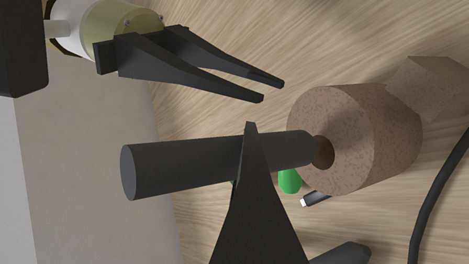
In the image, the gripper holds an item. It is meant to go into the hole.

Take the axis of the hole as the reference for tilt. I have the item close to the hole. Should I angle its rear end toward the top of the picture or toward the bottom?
Bottom

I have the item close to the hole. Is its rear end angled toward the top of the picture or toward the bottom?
Top

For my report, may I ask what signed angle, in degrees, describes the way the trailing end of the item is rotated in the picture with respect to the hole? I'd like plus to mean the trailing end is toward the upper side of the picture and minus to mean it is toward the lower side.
+3°

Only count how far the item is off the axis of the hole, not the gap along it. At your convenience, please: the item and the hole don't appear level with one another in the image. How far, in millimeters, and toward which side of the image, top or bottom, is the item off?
Toward the top, 4.7 mm

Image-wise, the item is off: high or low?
High

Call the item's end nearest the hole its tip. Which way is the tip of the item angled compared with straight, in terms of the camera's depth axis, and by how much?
Away from the camera, 5°

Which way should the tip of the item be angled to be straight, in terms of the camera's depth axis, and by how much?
Toward the camera, 5°

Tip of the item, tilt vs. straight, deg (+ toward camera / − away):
-5°
